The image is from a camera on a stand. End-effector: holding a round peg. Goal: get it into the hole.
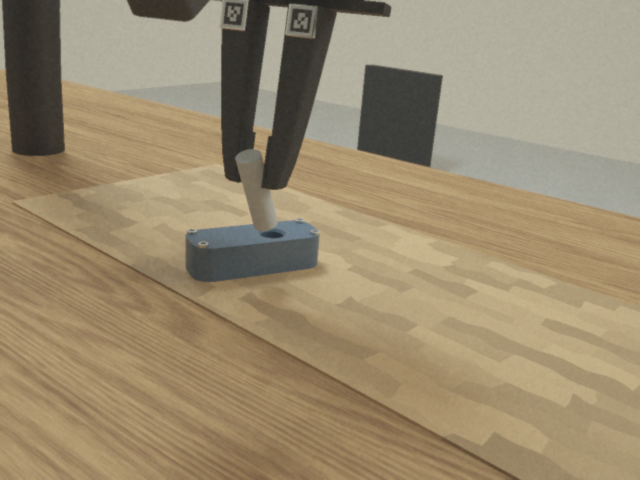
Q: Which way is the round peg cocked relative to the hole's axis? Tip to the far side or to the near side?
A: far side
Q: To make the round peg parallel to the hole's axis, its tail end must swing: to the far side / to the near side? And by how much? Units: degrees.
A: 16° to the far side
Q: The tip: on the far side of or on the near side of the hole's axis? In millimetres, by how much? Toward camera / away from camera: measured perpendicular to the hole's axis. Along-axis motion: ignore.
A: 21 mm to the near side
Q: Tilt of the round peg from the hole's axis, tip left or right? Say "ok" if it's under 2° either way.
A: right
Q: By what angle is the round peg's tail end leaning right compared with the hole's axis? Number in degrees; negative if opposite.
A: -14
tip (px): (265, 223)
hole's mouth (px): (271, 233)
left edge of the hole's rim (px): (260, 232)
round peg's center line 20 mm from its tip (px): (258, 197)
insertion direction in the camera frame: [-0.07, 0.93, 0.36]
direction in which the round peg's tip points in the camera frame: [0.16, 0.79, 0.60]
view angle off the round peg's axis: 56°
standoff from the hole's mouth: 14 mm
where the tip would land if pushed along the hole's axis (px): (264, 244)
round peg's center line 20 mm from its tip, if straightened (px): (267, 193)
